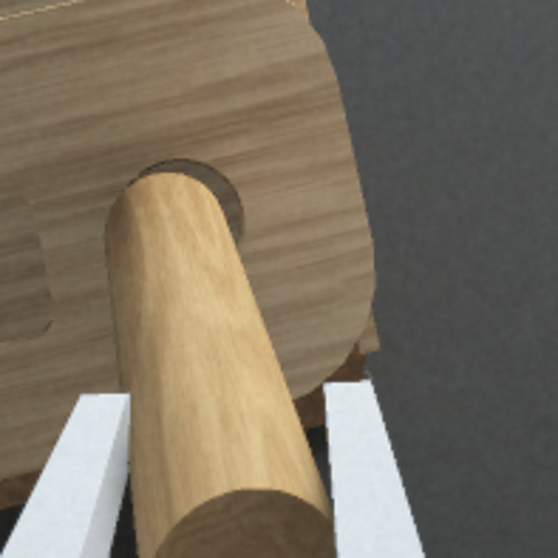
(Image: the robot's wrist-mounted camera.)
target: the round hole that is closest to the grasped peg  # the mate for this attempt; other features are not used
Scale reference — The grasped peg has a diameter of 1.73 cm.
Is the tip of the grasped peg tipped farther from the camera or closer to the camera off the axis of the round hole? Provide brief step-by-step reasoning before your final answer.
Tip at (165, 234)
50 mm back along its center line: (204, 403)
If it were straight, that would be at (181, 381)
The difference has a component of 26.9 px farther from the camera
At about 9.69 px/mm, that's 26.9 / 9.69 = 2.8 mm
Its tail end leans asin(2.8 / 50) = 3° that way, so its tip points closer to the camera
=> closer

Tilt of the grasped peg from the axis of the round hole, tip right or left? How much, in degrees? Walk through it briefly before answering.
Tip at (165, 234)
50 mm back along its center line: (204, 403)
If it were straight, that would be at (181, 381)
The difference has a component of 20.0 px right
At about 9.55 px/mm, that's 20.0 / 9.55 = 2.1 mm
Its tail end leans asin(2.1 / 50) = 2° that way, so its tip points left
=> 2° left

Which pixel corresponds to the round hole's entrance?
(179, 226)

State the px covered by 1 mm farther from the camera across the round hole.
7.0

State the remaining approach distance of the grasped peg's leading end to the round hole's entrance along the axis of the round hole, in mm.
3.2 mm

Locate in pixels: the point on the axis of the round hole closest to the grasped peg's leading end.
(180, 233)

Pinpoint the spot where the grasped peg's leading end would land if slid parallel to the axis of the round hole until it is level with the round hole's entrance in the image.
(164, 227)

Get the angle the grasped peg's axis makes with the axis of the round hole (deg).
4
